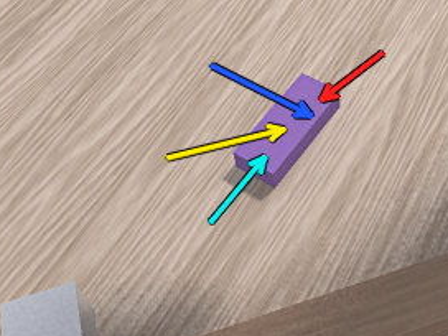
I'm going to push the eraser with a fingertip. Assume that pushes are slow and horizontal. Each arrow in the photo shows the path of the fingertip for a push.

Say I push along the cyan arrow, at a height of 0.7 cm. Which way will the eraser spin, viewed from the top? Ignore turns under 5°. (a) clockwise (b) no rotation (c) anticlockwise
b

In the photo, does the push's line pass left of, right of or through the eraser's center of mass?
Through it

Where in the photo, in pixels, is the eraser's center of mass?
[289, 128]

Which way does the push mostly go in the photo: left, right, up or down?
up

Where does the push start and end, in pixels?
From [211, 221] to [264, 157]
